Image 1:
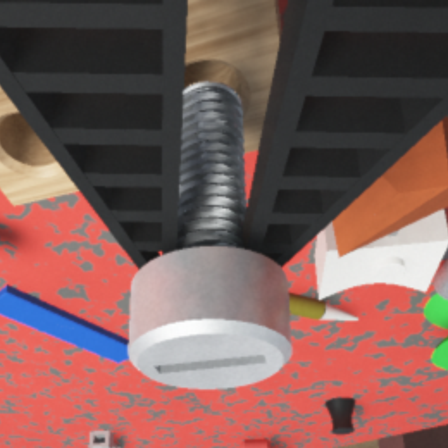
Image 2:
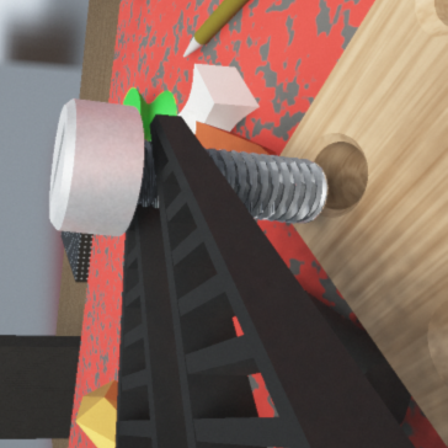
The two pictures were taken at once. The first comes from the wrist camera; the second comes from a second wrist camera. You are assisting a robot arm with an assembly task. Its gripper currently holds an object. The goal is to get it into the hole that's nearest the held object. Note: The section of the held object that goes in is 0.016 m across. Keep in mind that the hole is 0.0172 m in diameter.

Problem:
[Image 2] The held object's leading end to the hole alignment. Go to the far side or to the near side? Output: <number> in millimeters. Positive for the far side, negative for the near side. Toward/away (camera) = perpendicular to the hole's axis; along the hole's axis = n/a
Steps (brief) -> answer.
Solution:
Image 2: leading end at (304, 191), hole at (329, 175)
Image 1: leading end at (206, 109), hole at (204, 101)
Let g be the gap along the axis, d the offset away from image 2's camera, and s the offset downward in image 2
s ≈ 4.5 mm
In image 2 it looks 4.6 mm out along the axis: 0.75 g + 0.66 d - 0.02 s = 4.6
In image 1 it looks 0.4 mm across the axis (right is positive): 0.79 d + 0.62 s = 0.4
Solving: g = 8.9 mm, d = -3.0 mm
=> 3.0
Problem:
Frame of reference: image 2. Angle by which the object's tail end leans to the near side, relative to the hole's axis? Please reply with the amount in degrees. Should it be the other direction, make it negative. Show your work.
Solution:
If it were straight, the object would be seen about 51° from end-on
It's seen about 53° from end-on
Its tail end leans 53 - 51 = 2° to the far side, so its leading end points to the near side
=> -2
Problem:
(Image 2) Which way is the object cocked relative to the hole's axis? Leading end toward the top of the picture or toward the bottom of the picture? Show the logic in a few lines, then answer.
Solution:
Leading end at (304, 191)
50 mm back along its center line: (101, 168)
If it were straight, that would be at (102, 180)
The difference has a component of 11.5 px toward the top of the picture
At about 4.33 px/mm, that's 11.5 / 4.33 = 2.7 mm
Its tail end leans asin(2.7 / 50) = 3° that way, so its leading end points toward the bottom of the picture
=> down
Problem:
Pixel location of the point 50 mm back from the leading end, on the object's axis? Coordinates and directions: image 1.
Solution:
(208, 314)
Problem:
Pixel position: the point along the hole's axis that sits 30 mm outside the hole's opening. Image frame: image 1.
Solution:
(205, 203)
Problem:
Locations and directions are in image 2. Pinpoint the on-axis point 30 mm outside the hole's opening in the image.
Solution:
(216, 168)
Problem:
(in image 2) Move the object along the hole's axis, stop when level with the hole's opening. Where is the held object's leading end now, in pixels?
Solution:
(338, 193)
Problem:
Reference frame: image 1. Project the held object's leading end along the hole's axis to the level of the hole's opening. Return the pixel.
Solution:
(206, 80)
